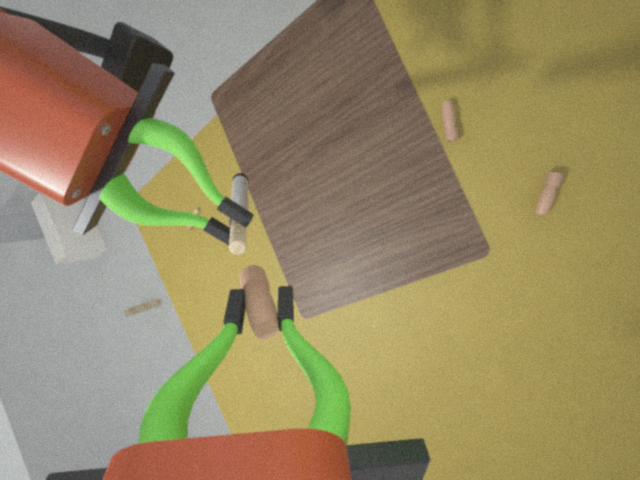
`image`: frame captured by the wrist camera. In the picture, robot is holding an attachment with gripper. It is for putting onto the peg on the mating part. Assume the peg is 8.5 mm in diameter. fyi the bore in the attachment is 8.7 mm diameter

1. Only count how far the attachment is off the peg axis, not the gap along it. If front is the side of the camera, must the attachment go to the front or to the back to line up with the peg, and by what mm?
To the front, 8.2 mm.
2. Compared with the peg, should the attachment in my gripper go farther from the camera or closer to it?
It should go closer to the camera.
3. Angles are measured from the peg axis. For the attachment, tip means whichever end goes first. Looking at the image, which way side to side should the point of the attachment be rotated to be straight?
Right
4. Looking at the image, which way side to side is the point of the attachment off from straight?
Left
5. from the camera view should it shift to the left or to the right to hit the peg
to the left
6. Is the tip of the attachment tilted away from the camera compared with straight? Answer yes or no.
yes
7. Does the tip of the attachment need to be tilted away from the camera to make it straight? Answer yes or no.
no
